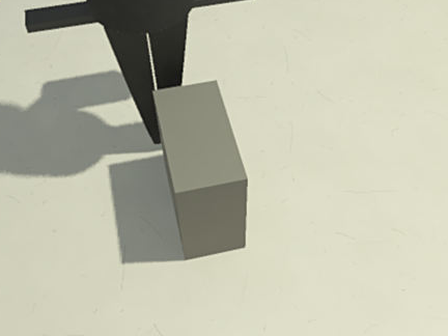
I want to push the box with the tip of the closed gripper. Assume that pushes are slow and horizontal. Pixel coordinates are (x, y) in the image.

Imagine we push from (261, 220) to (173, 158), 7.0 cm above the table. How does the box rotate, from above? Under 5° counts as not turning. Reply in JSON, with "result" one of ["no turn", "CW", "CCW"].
{"result": "CW"}

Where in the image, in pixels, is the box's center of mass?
(200, 171)

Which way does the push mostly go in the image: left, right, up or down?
left
